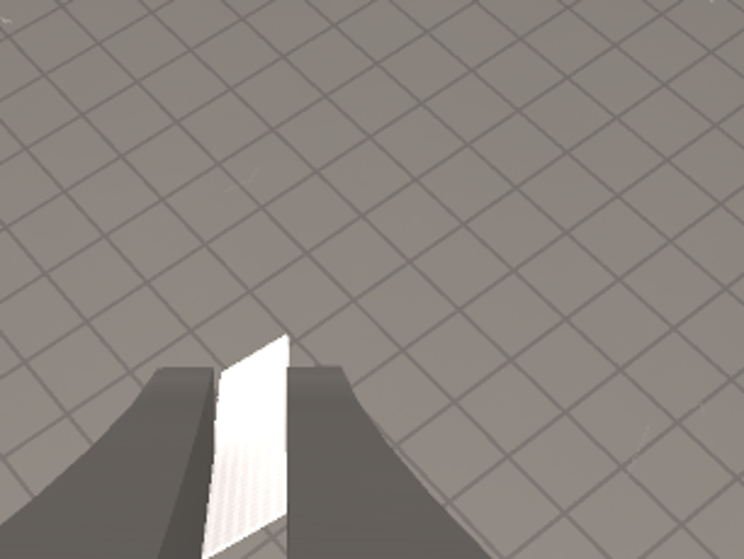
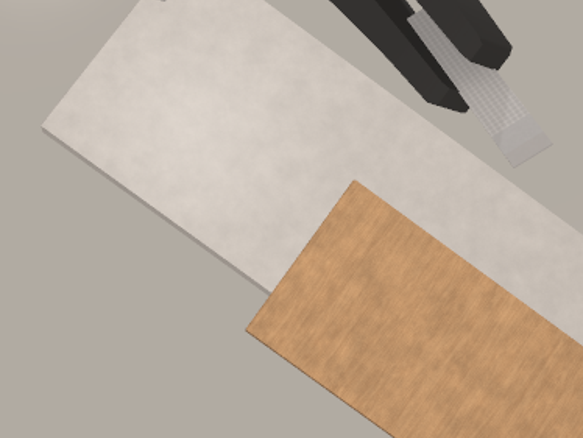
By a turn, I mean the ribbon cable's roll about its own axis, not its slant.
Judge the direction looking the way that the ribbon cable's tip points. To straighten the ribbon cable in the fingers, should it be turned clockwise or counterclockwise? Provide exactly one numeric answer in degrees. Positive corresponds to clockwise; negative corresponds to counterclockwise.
31
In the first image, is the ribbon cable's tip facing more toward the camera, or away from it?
away
